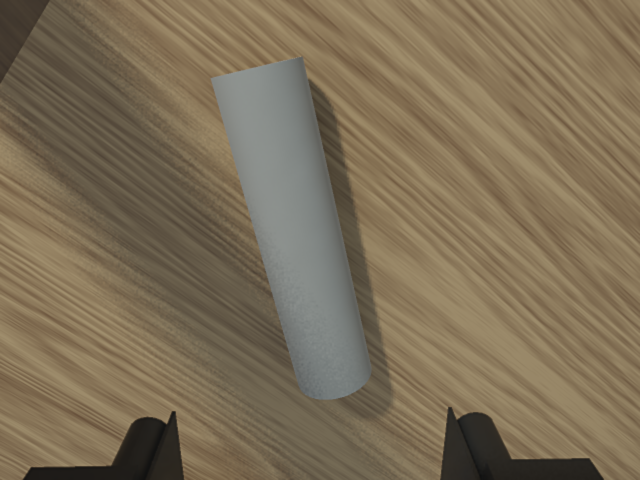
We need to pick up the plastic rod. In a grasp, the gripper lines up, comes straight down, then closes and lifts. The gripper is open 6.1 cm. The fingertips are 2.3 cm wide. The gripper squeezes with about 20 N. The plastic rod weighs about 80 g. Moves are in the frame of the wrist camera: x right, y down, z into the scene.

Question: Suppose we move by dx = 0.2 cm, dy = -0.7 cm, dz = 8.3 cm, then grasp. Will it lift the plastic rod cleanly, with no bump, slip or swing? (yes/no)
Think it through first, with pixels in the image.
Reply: Open fingertips: [243, 344] and [397, 343]
Their height above the table: 1.6 cm
Way in: clear.
The fingers overlap it by 1.5 cm from their tips.
Width at the pads: 3.5 cm
Once gripped, the pads press on it about 5° from head-on.
Weight: about 80 g
Center of mass: [300, 238], 4.6 cm horizontally from the middle of where it's gripped
The pads can hold that.
Answer: yes
